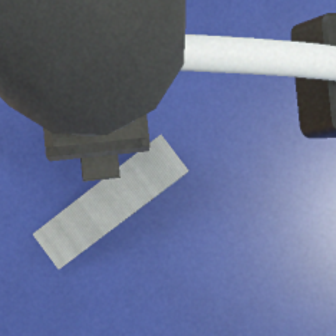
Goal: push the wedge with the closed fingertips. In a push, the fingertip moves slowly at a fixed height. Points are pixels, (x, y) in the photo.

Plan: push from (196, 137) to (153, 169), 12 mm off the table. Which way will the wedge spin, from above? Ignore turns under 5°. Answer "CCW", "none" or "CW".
none
